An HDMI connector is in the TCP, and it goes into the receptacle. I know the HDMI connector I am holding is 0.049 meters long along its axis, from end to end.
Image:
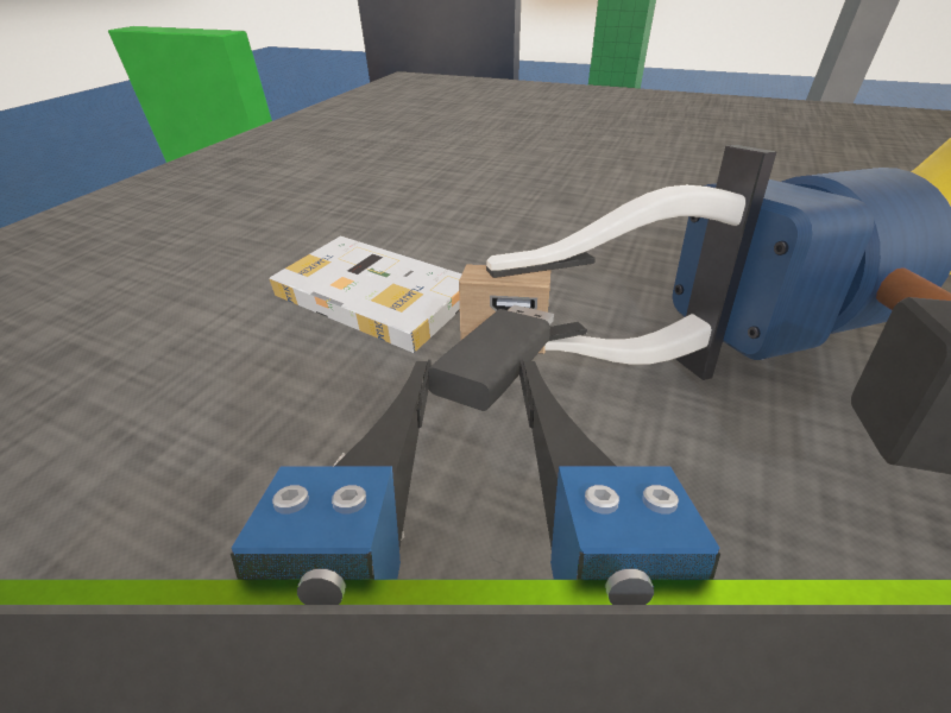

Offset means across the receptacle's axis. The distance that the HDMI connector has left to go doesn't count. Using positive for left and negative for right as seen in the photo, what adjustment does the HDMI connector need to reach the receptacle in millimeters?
+7 mm
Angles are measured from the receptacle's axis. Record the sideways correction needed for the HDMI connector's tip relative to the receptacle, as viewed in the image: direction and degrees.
Left, 20°
